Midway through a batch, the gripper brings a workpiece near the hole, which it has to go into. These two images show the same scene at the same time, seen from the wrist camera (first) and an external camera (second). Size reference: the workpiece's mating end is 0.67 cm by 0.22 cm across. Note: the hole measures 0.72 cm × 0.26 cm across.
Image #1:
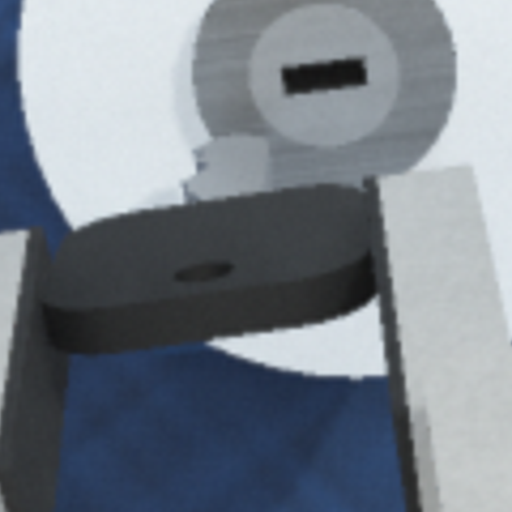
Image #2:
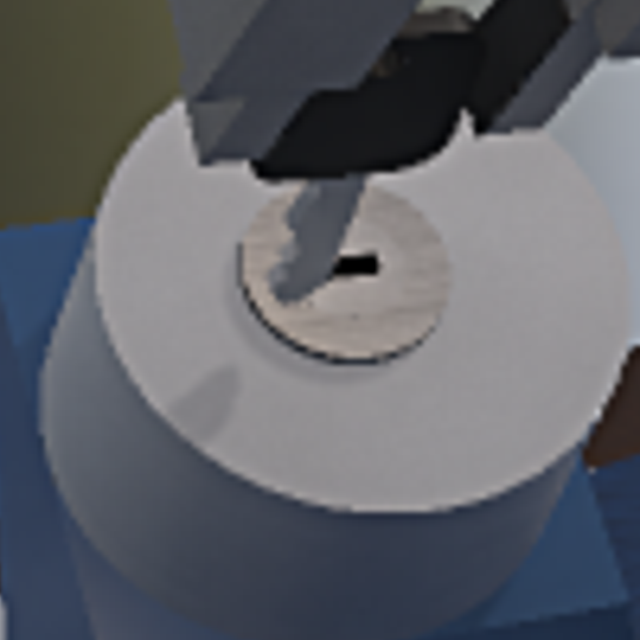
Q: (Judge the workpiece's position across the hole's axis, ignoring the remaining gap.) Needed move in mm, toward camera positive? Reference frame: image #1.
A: 6.5 mm
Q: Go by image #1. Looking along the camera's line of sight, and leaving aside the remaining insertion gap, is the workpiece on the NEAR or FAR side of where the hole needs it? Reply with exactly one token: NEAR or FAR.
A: FAR
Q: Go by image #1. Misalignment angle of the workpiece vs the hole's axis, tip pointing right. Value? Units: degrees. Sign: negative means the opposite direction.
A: -1
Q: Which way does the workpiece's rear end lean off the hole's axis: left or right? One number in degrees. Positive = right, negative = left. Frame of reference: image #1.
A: 1
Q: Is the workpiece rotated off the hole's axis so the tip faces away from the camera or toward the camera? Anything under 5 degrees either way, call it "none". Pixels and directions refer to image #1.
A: Away
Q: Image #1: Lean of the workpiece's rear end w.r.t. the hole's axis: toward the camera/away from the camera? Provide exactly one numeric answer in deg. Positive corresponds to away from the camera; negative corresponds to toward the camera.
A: -7
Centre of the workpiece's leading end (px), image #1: x=230, y=148
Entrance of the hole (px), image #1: x=324, y=76
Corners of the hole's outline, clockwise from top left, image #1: x=280, y=67, x=363, y=56, x=368, y=85, x=284, y=96
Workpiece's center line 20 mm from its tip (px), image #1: x=220, y=214
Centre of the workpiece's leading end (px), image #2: x=286, y=296
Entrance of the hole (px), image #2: x=347, y=267
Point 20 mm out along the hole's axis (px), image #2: x=392, y=163
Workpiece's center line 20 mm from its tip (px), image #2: x=334, y=173
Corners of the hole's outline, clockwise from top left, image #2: x=311, y=261, x=376, y=252, x=382, y=272, x=318, y=282
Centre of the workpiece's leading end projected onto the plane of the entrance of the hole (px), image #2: x=280, y=312
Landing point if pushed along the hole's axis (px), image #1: x=232, y=135
